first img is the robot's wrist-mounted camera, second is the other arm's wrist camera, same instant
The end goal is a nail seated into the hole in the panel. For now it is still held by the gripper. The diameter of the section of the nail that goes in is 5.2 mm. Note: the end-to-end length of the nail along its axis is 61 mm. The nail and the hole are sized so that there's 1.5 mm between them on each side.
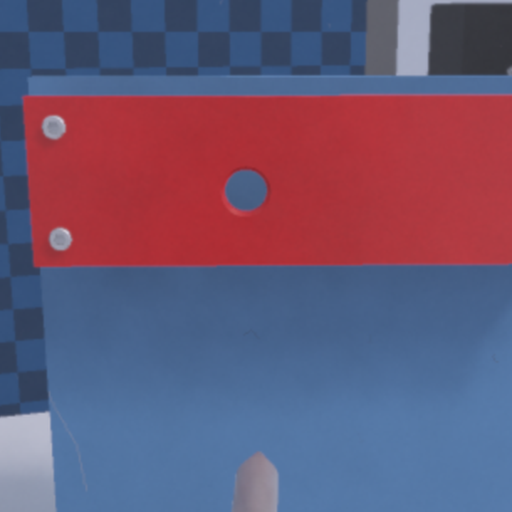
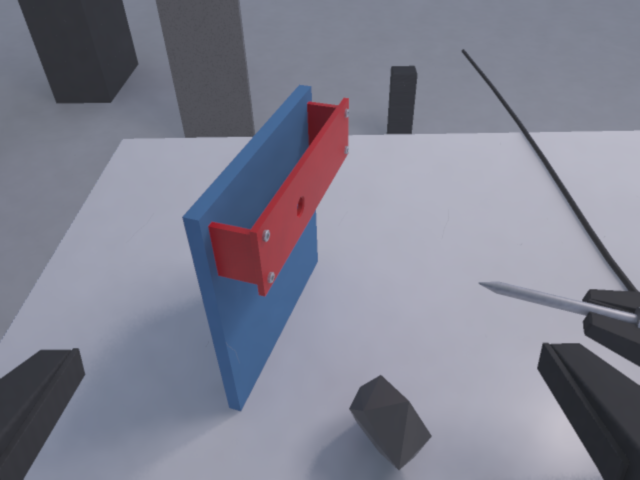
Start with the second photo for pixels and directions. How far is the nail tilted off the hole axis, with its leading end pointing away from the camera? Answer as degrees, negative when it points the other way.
+2

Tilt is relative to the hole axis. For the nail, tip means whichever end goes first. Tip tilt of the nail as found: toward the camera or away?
As found, the tip is tilted 2° away from the camera.

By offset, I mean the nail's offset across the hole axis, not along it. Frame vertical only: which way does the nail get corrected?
Toward the top

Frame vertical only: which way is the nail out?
Toward the bottom

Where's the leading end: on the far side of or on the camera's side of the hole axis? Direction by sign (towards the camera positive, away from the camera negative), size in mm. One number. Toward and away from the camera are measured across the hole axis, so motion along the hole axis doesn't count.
-16.0

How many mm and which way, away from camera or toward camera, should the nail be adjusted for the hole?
16.0 mm toward the camera.

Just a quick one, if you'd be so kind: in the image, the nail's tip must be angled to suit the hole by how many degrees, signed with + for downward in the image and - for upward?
+2°

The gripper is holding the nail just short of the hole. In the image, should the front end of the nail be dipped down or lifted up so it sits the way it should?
down
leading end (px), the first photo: [258, 454]
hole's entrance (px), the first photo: [245, 191]
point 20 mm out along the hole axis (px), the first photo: [246, 207]
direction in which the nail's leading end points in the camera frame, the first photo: [0.03, -0.32, 0.95]
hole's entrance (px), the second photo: [300, 206]
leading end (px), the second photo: [478, 282]
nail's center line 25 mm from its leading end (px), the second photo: [540, 298]
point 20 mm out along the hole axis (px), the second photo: [345, 215]
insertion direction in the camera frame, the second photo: [-0.95, -0.19, 0.26]
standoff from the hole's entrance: 78.4 mm
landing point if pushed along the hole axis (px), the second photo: [304, 246]
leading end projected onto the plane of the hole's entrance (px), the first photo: [251, 310]
